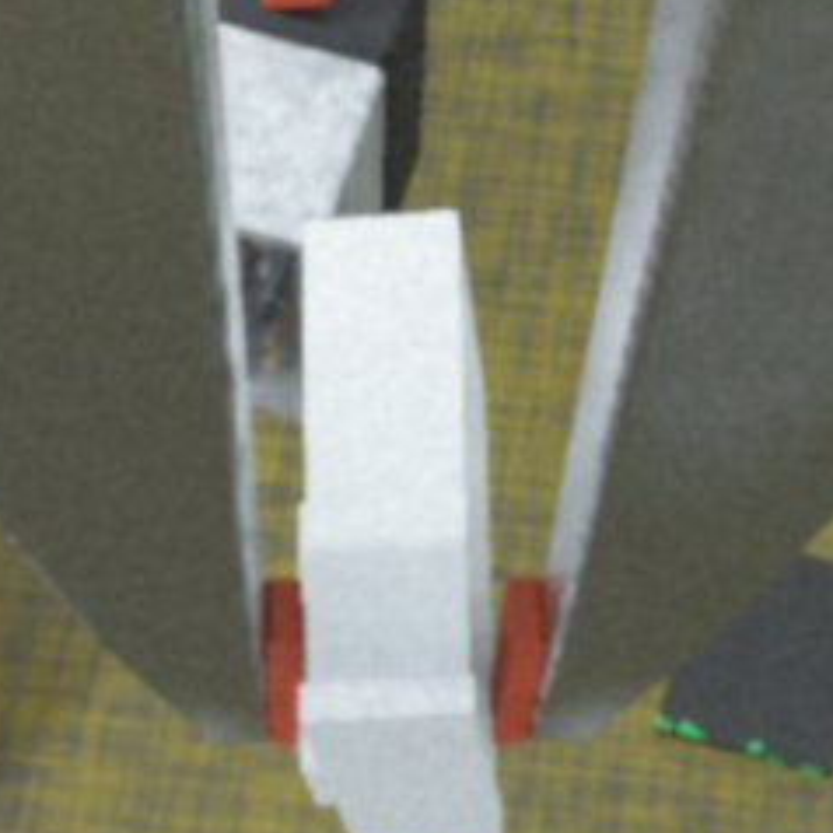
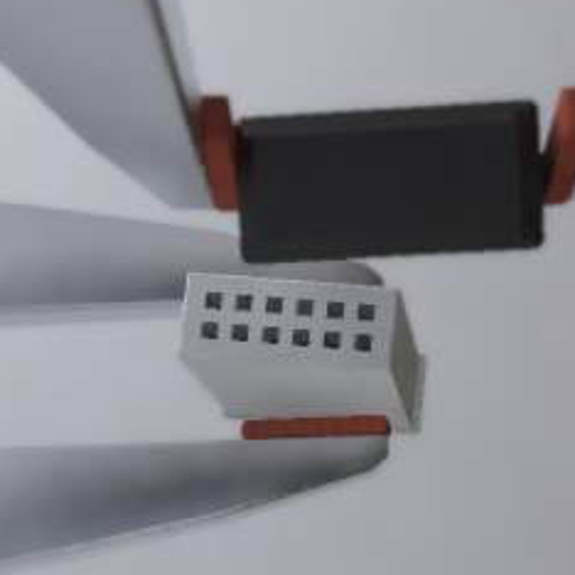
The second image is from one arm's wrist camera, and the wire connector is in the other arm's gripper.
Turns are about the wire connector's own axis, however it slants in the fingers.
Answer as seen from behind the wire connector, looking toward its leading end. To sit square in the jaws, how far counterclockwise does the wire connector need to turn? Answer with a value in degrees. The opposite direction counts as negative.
-7

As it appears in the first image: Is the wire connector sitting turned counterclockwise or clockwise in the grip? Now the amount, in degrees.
Counterclockwise, 7°

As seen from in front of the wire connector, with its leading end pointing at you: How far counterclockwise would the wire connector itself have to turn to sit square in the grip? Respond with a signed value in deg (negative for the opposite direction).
+7

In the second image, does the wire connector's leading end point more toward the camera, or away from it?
Toward

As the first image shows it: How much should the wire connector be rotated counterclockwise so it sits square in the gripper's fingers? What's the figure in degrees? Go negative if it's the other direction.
-7
